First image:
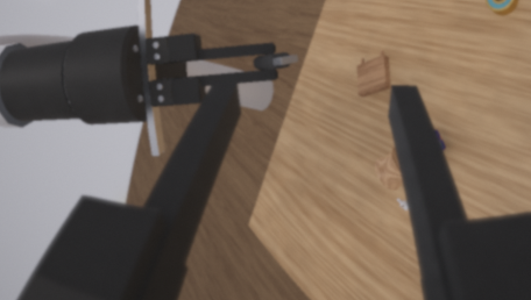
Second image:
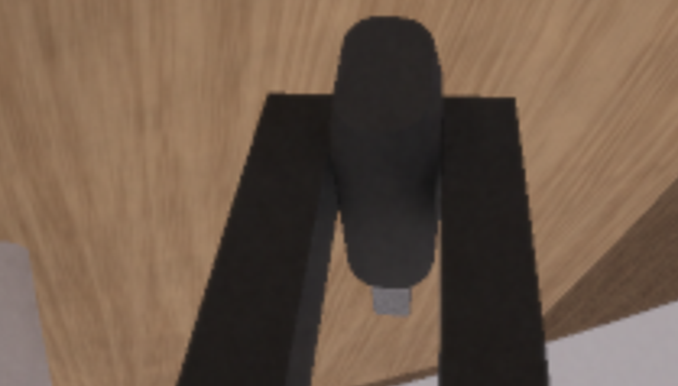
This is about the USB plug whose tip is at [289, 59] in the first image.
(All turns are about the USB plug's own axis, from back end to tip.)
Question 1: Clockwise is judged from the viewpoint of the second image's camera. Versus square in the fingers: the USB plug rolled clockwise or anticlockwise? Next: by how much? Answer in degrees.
5° clockwise
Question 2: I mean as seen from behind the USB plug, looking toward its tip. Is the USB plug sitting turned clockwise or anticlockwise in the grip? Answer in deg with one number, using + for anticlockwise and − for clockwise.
-5
